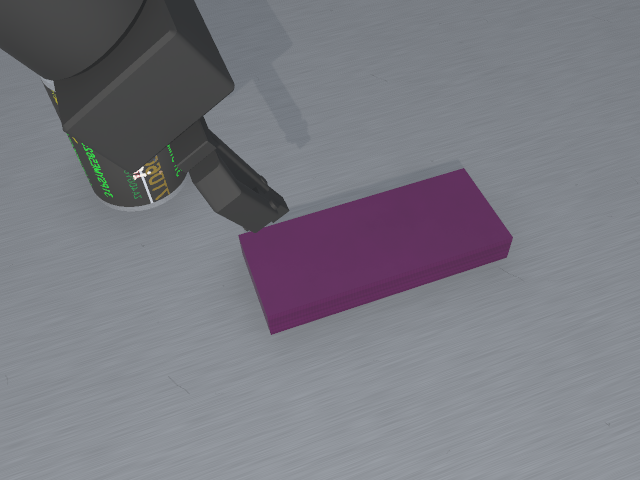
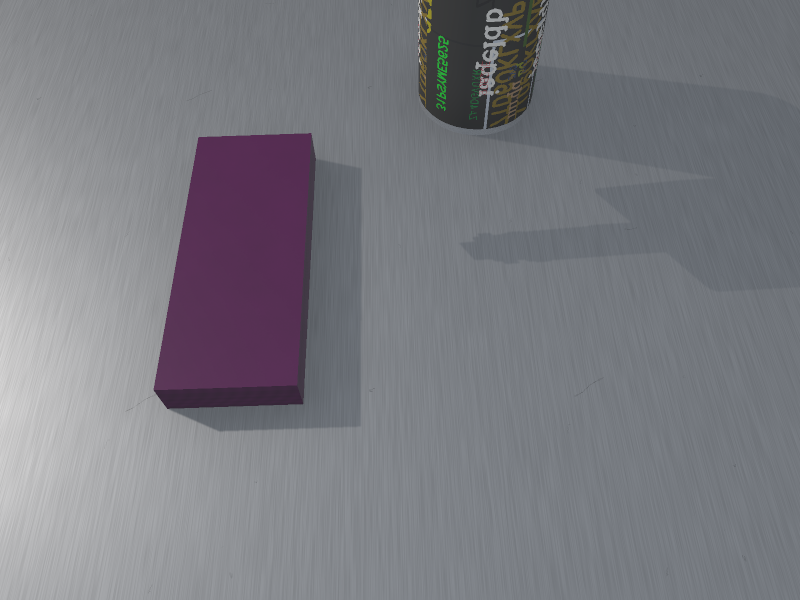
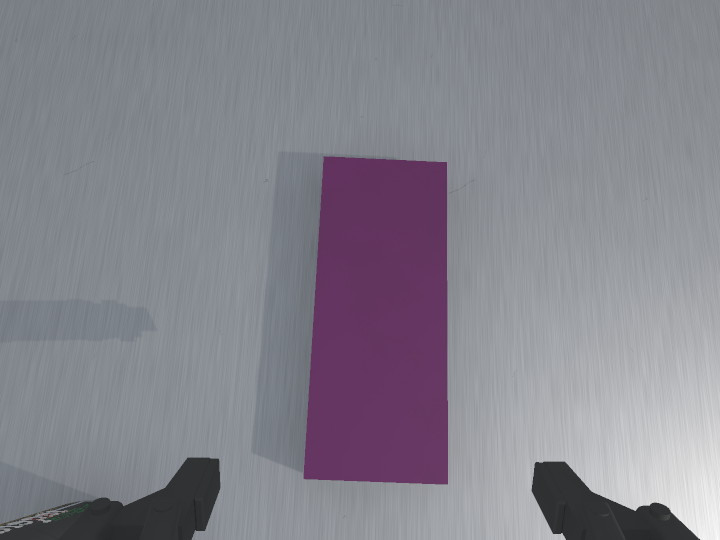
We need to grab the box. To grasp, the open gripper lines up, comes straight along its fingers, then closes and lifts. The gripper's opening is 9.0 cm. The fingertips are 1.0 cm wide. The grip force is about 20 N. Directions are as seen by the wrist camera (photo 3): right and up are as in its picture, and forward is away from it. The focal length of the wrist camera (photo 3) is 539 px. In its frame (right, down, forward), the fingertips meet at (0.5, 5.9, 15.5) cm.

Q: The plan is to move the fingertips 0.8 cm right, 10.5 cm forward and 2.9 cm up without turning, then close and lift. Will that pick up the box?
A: No.
